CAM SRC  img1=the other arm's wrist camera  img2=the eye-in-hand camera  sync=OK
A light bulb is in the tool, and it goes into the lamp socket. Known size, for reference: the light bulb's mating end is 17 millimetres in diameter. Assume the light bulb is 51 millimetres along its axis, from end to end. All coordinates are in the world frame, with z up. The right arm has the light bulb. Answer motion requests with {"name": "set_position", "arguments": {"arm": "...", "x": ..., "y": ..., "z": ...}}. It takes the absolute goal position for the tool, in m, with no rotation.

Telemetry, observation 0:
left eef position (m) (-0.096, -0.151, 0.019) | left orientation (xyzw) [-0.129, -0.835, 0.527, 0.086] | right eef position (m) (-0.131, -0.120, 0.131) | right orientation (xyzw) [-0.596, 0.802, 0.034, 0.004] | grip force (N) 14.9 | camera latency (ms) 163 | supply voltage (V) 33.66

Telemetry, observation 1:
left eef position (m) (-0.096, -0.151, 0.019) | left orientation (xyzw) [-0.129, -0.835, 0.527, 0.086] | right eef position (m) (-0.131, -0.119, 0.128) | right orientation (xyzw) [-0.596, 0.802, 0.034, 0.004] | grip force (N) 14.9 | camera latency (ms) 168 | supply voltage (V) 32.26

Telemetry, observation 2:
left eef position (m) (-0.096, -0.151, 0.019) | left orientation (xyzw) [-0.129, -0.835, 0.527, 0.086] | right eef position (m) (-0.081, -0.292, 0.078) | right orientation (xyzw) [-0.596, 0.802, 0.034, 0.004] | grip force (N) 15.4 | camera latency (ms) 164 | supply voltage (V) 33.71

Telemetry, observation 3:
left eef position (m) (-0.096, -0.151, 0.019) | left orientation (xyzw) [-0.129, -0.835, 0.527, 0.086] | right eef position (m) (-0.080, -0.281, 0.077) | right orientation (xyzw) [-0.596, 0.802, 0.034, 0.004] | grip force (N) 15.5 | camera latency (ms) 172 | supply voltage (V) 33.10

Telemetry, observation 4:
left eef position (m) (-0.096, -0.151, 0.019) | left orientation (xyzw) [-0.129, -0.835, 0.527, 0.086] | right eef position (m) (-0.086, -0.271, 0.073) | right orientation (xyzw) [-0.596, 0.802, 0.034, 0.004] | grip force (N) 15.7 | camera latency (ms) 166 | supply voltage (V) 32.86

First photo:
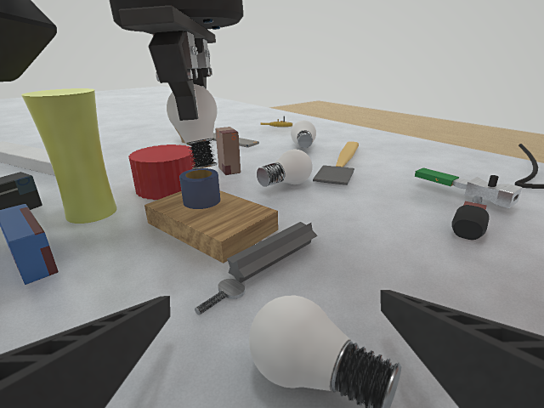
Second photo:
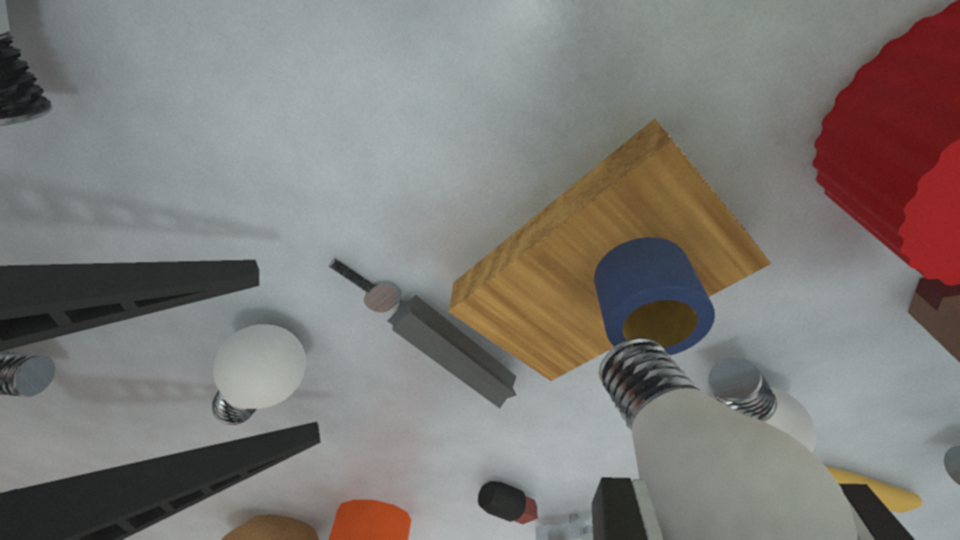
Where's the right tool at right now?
(-0.086, -0.271, 0.073)
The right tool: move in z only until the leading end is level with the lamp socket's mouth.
{"name": "set_position", "arguments": {"arm": "right", "x": -0.086, "y": -0.271, "z": 0.066}}
